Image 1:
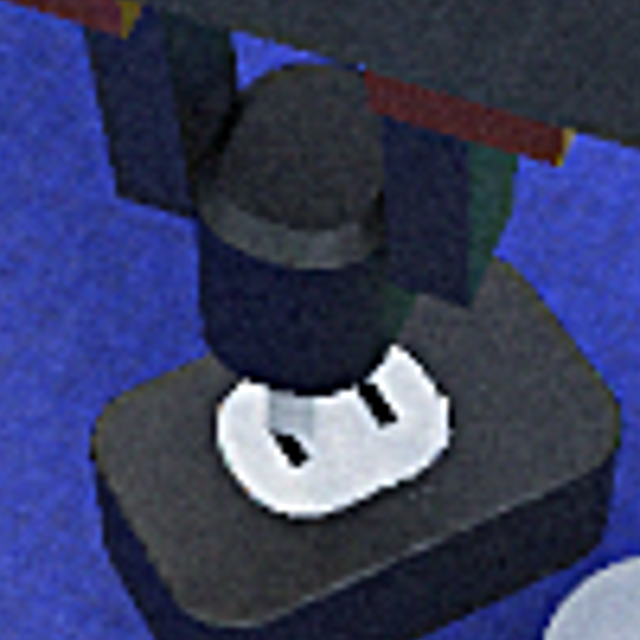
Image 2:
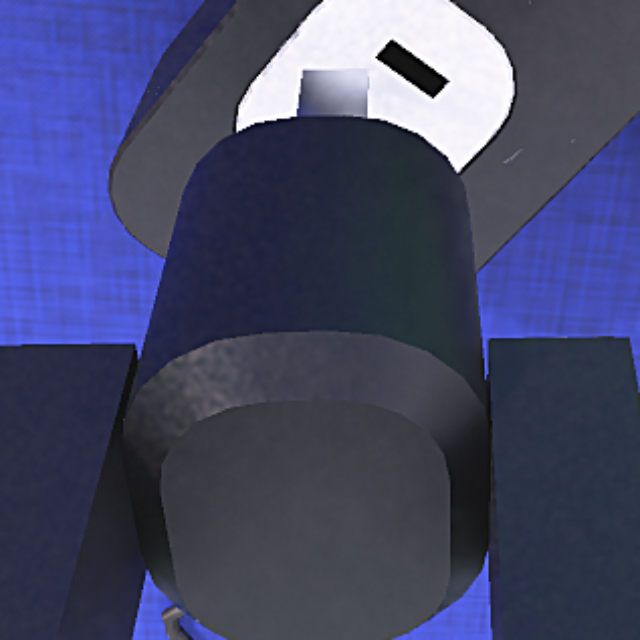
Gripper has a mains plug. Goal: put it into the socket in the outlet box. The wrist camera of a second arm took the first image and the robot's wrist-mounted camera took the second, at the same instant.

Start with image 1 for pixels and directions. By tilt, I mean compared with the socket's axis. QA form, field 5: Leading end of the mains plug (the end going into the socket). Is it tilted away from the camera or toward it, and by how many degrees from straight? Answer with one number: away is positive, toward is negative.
2.4°

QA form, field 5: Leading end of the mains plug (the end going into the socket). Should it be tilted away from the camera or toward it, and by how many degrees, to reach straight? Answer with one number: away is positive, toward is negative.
-2.4°

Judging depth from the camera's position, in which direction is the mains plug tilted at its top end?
Toward the camera's position

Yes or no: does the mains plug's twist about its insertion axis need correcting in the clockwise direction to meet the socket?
Yes

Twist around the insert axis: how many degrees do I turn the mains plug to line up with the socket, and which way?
39.5°, clockwise

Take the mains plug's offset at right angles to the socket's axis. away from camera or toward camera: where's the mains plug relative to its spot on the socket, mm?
away from camera, 1.6 mm

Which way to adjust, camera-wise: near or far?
Near.

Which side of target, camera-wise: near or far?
Far.

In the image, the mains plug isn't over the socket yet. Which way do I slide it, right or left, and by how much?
Right, 2.8 mm

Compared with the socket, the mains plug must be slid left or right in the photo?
Right
